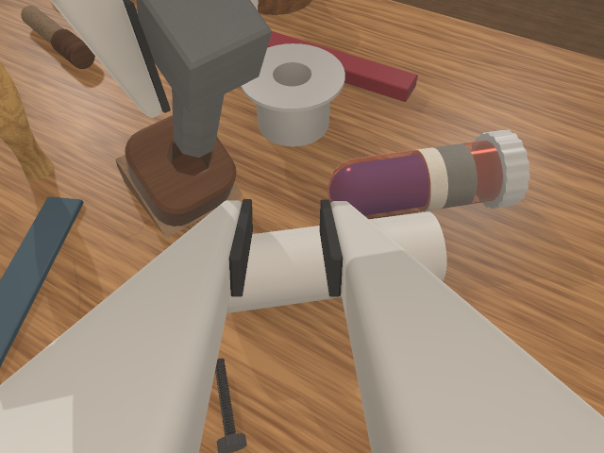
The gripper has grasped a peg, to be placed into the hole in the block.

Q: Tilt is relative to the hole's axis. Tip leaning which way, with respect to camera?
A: Away from the camera.
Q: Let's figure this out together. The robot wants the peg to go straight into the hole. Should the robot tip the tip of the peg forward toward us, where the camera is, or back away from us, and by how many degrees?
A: Forward toward us, 2 degrees.
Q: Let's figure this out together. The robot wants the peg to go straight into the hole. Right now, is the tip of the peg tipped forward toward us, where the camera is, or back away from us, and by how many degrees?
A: Back away from us, 2 degrees.
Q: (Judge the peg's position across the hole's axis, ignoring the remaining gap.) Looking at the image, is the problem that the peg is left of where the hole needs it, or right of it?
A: It's right of it.
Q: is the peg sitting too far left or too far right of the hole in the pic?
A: too far right
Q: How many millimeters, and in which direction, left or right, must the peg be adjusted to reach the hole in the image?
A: 1.1 mm, left
